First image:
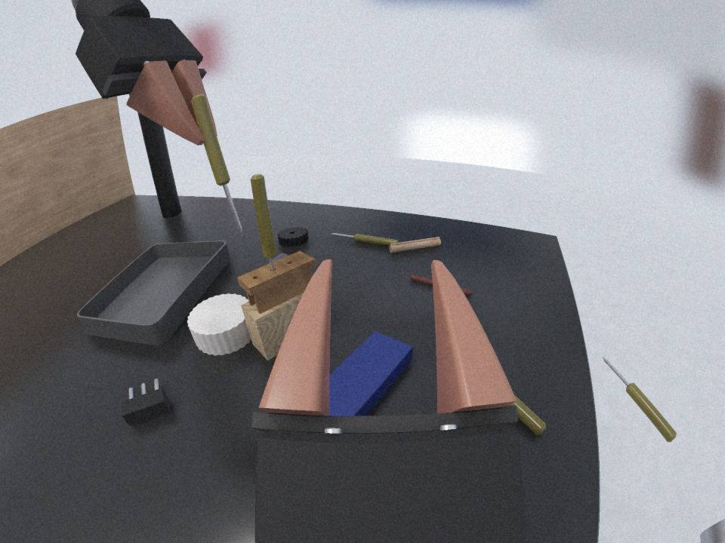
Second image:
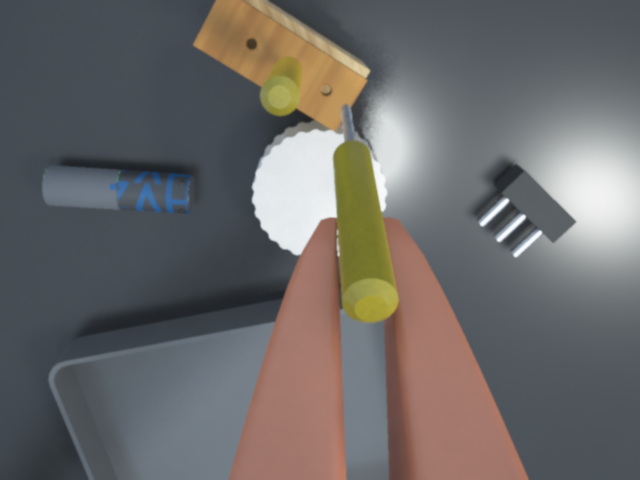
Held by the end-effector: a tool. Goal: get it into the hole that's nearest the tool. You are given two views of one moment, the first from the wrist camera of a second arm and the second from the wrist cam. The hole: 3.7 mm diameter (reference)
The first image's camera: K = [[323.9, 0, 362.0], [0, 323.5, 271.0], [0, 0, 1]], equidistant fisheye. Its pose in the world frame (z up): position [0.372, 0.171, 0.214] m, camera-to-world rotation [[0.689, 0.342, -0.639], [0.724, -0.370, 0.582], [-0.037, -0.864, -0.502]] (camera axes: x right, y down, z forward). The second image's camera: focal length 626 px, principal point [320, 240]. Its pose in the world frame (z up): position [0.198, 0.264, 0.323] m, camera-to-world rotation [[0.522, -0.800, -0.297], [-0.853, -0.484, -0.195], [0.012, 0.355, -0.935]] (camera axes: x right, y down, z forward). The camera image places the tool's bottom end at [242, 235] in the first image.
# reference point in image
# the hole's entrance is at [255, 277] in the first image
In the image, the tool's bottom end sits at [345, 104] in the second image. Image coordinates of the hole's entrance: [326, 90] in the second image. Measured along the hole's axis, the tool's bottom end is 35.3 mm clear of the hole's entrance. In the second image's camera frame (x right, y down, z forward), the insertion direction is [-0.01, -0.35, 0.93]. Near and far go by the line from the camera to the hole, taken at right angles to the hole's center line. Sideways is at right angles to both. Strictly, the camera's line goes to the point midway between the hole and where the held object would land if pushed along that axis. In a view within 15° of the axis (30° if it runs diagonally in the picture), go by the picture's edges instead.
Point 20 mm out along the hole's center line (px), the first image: [250, 252]
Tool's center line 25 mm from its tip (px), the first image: [229, 200]
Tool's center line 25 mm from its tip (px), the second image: [349, 137]
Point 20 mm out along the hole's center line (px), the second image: [327, 98]
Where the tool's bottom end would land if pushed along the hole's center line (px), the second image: [339, 88]
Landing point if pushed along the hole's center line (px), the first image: [252, 280]

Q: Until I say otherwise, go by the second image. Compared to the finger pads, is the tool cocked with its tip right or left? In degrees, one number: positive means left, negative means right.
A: 0

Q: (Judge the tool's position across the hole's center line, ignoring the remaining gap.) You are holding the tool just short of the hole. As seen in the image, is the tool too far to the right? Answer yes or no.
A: Yes

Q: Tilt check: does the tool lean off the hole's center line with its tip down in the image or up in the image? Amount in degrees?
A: 11° up

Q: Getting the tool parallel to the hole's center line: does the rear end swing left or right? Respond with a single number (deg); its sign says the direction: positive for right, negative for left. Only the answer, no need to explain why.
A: 0

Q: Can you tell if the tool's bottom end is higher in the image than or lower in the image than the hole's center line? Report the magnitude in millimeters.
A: 1 mm higher

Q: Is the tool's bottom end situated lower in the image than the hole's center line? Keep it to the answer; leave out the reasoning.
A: No

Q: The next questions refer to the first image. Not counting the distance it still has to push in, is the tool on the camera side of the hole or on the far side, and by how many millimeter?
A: On the camera side, 4 mm.

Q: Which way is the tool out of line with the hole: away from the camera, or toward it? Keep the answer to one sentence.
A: It is out of line toward the camera.
